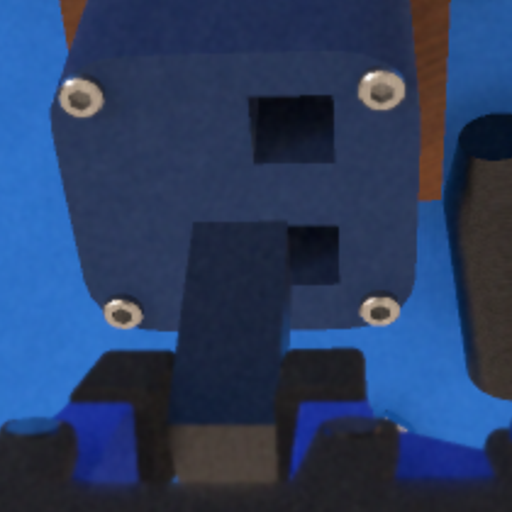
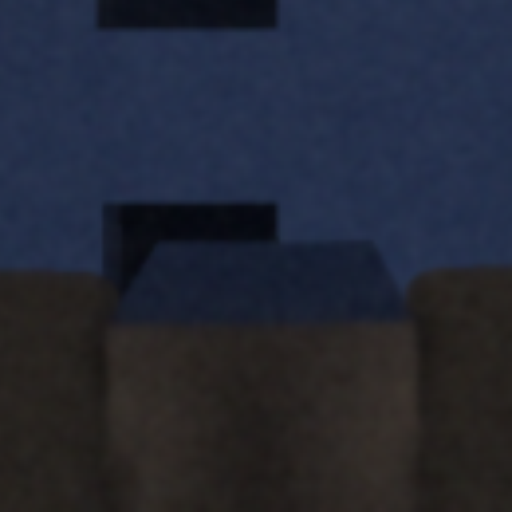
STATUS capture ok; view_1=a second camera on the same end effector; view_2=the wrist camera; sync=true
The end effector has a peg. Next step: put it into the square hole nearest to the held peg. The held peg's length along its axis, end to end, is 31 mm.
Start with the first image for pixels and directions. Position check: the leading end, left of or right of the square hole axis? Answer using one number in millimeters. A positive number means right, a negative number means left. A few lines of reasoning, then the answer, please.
Leading end at [243, 256], square hole at [292, 130]
Gap along the axis ≈ 25.7 mm
Pushed straight in, it lands at [255, 131]
Its miss has a component of 36.7 px left
Scale that way ≈ 7.24 px/mm
Offset = 36.7 / 7.24 = 5.1 mm
Answer: -5.1
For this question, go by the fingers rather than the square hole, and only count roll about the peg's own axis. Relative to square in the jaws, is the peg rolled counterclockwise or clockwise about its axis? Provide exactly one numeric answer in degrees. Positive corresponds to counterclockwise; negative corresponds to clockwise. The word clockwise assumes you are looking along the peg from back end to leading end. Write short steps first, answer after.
Across its leading end, its midline runs from [197, 257] to [289, 255]
Square in the fingers, that would run from [197, 257] to [289, 255]
So it's rolled about 0°
Answer: 0
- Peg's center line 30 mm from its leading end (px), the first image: [227, 451]
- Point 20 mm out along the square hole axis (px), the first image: [287, 224]
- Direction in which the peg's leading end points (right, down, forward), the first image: [-0.02, -0.70, 0.72]
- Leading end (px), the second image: [268, 345]
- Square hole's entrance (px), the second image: [191, 288]
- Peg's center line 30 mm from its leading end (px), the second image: [265, 464]
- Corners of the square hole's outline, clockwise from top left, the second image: [101, 202], [277, 203], [282, 372], [105, 372]
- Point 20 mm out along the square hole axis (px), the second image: [175, 332]
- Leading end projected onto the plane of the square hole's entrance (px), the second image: [269, 287]
